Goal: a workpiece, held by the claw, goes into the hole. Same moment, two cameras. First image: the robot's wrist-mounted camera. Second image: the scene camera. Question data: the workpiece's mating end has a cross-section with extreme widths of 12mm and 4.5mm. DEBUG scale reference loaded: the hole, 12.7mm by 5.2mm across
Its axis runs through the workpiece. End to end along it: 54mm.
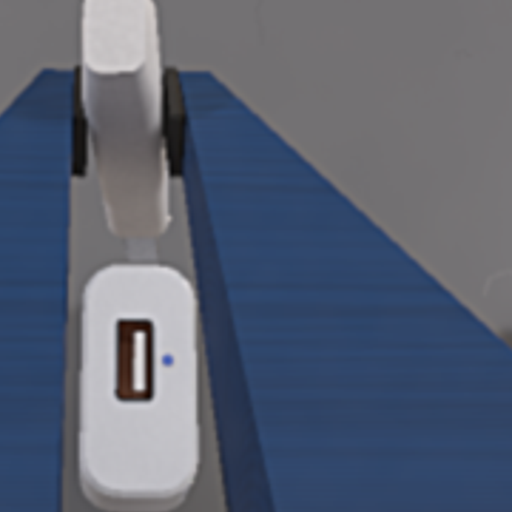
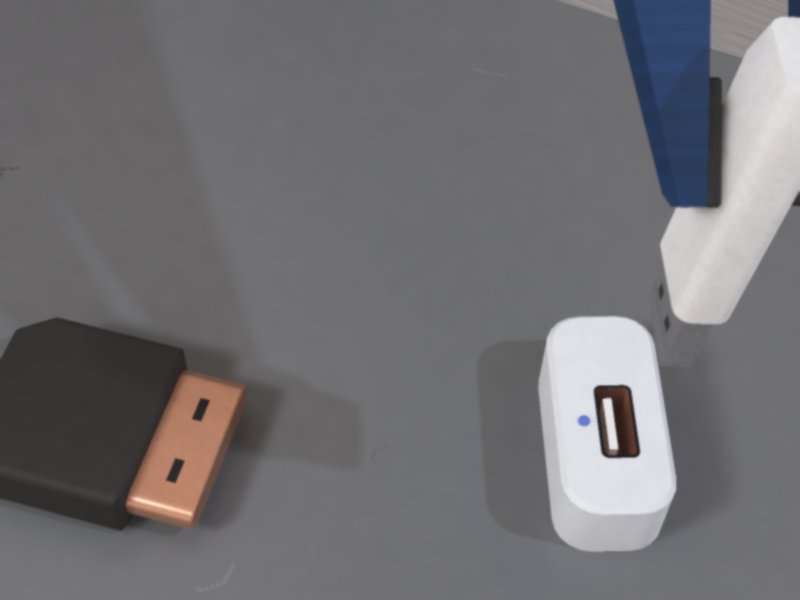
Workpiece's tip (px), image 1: (143, 221)
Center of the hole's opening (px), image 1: (134, 359)
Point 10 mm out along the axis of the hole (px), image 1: (137, 341)
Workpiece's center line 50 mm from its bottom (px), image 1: (117, 42)
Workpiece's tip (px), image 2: (668, 331)
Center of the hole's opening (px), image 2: (616, 421)
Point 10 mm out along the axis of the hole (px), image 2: (625, 389)
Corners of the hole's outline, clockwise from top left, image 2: (596, 388), (627, 387), (637, 454), (605, 455)
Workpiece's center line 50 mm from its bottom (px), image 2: (793, 80)
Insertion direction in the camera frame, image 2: [-0.03, 0.58, 0.82]
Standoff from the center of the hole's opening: 39.0 mm
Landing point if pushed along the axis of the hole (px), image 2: (625, 465)
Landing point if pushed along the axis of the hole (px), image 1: (132, 310)
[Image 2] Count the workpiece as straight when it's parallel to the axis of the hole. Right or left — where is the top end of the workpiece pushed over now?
It is pushed over to the right.
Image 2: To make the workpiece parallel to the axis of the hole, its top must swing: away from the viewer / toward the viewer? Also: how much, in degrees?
Toward, 2.2 degrees
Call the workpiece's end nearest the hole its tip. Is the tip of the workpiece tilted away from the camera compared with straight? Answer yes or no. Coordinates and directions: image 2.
no
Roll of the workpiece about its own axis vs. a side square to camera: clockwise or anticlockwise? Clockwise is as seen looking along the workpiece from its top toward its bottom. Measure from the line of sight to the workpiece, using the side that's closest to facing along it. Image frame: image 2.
Anticlockwise
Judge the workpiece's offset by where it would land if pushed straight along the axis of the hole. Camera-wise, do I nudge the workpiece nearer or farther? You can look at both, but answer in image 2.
farther
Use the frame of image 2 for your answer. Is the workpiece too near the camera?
Yes
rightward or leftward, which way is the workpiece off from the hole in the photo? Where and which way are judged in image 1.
leftward
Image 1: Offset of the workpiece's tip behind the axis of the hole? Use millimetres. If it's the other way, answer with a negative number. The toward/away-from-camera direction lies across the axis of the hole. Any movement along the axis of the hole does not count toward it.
8.2
